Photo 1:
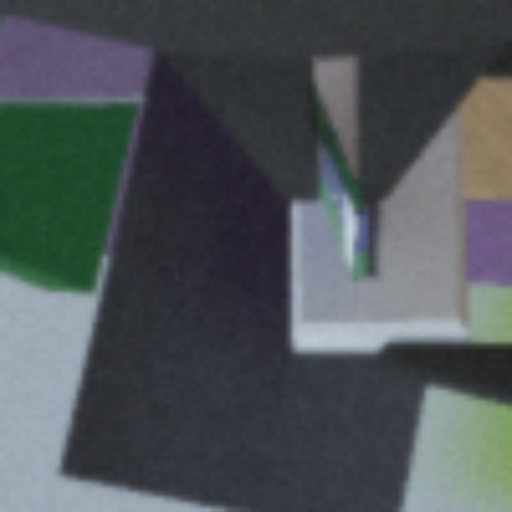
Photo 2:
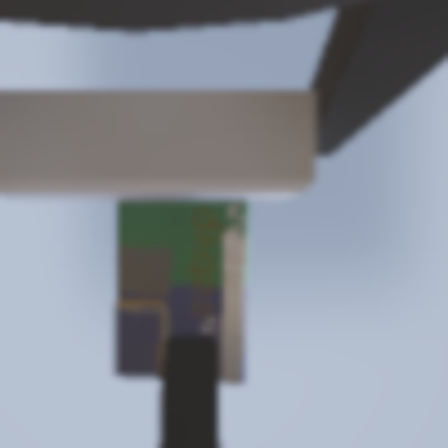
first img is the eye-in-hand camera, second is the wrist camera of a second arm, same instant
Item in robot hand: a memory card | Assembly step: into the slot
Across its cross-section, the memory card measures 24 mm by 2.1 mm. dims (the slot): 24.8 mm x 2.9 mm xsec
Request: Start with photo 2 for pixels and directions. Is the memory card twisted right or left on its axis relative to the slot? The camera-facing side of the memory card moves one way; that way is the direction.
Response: Left

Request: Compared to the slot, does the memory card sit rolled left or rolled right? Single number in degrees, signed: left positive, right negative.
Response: 20.3

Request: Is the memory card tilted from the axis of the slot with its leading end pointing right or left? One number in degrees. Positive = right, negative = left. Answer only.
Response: 1.2

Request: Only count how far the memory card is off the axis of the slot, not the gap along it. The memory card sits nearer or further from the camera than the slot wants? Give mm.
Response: Further, 5.7 mm.

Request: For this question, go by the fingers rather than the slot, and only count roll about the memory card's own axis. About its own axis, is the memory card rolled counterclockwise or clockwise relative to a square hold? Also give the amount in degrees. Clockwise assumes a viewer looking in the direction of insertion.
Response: Counterclockwise, 20.3 deg

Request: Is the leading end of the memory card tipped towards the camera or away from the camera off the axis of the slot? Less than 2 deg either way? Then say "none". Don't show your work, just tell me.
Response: none
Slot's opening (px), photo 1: [367, 204]
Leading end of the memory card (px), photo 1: [333, 214]
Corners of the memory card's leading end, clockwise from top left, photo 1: [302, 152], [314, 148], [365, 276], [353, 281]
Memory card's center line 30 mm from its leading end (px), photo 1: [331, 145]
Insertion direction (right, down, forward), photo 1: [0.02, 0.18, 0.98]
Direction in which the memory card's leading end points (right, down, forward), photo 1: [0.02, 0.20, 0.98]
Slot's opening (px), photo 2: [173, 196]
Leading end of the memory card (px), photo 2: [182, 200]
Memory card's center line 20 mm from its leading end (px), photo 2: [180, 313]
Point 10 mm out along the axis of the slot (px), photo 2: [173, 254]
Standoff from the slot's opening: 0.4 mm
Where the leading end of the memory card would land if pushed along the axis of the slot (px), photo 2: [182, 198]
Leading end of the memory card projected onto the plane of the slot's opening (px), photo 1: [333, 214]

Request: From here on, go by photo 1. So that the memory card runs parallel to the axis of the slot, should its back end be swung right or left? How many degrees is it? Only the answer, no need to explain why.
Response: Left, 0.2 deg
